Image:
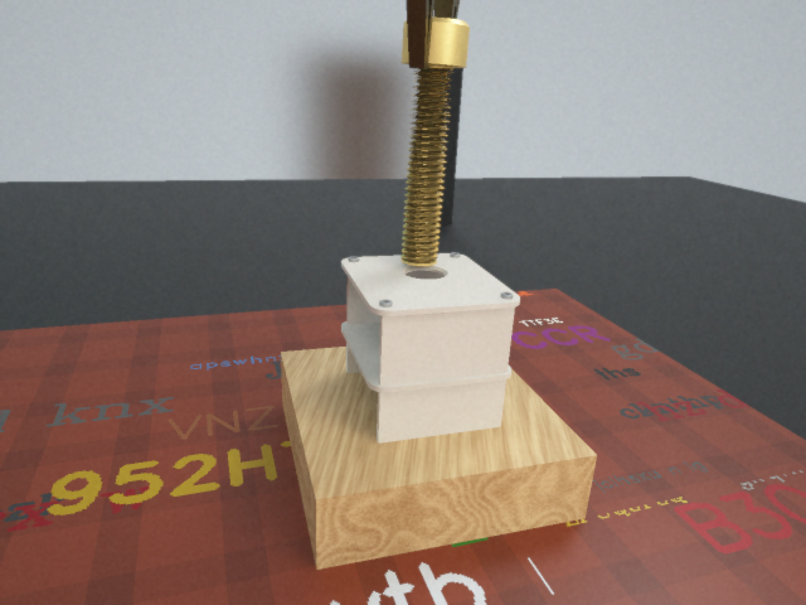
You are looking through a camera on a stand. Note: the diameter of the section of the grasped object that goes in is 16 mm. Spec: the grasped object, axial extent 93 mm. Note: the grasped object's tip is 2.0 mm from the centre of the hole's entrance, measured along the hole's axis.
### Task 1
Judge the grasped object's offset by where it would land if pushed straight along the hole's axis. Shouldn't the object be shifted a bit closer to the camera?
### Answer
Yes

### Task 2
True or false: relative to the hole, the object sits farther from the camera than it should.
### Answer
True

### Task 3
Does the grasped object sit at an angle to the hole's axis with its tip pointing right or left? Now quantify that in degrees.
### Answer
left, 1.1°

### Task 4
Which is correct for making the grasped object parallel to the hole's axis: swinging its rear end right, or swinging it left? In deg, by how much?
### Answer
left, 1.1°

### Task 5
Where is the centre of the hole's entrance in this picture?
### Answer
[424, 271]

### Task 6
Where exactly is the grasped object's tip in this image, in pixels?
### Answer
[418, 261]

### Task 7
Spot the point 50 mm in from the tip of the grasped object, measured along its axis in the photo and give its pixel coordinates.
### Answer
[428, 139]

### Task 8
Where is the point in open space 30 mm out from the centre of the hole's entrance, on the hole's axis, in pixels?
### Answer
[429, 199]

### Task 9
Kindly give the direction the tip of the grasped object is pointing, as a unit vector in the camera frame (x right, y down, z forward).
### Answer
[-0.07, 0.94, 0.33]

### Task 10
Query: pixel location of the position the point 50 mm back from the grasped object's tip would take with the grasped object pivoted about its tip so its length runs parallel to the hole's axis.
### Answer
[425, 140]

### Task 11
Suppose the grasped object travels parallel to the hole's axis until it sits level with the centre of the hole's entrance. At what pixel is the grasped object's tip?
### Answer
[418, 266]
